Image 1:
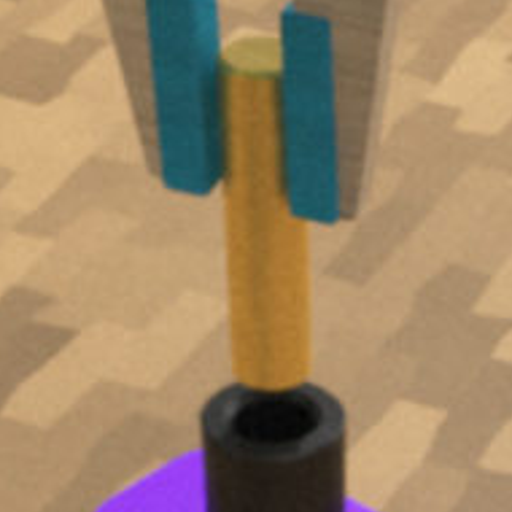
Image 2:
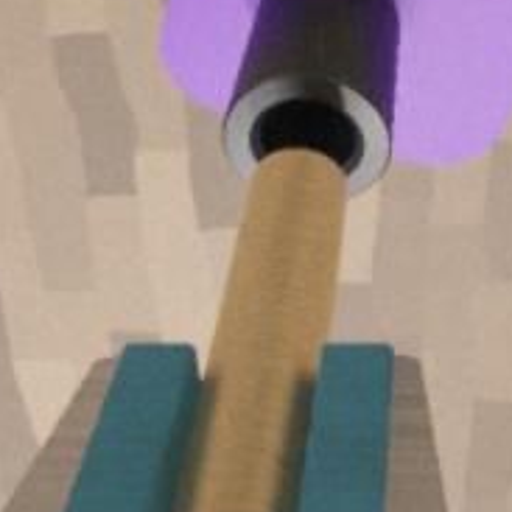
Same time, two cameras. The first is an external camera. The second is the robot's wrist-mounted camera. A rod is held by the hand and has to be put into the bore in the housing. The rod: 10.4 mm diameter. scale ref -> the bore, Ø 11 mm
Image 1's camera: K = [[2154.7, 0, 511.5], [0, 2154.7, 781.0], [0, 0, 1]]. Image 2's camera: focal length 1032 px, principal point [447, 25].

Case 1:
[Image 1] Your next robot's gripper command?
It's lined up and straight, so slide it straight in.
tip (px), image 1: [271, 371]
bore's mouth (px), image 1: [273, 415]
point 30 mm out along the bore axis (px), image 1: [267, 206]
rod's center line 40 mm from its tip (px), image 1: [261, 75]
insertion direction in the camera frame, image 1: [-0.05, 0.72, 0.69]
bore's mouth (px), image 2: [306, 143]
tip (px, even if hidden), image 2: [300, 183]
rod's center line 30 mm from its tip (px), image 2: [256, 425]
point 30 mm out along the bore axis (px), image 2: [267, 359]
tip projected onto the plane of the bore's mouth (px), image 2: [307, 144]
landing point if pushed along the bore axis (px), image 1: [273, 414]
